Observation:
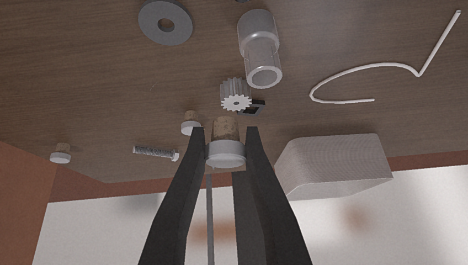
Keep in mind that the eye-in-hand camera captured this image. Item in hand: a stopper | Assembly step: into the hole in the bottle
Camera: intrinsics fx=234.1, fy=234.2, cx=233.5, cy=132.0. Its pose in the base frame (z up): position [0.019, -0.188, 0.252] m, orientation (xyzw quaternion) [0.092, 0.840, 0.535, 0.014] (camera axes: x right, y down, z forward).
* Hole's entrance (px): (264, 78)
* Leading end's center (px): (225, 122)
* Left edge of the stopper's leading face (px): (213, 123)
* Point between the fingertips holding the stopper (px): (225, 138)
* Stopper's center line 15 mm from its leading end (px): (225, 144)
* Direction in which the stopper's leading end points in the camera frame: [-0.02, -0.90, 0.43]
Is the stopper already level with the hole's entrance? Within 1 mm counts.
No
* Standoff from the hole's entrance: 34.6 mm
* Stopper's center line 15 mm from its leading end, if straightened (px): (226, 144)
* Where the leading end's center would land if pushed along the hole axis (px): (222, 78)
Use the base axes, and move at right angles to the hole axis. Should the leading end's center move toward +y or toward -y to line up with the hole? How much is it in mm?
7.8 mm +y
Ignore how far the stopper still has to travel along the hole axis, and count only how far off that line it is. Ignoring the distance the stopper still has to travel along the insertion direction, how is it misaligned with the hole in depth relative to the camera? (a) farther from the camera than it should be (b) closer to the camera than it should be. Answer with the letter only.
b
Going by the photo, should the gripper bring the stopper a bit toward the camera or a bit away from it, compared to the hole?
A bit away from the camera, 6.0 mm.
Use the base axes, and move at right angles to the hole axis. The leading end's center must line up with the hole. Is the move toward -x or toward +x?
-x
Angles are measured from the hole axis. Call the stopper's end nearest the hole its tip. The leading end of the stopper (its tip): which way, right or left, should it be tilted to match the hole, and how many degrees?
Left, 3°
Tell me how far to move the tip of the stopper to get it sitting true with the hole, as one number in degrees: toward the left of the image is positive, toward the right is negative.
3°
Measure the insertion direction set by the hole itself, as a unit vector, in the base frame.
[0.00, 0.00, -1.00]
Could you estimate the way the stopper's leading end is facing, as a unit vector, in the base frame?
[-0.06, 0.01, -1.00]
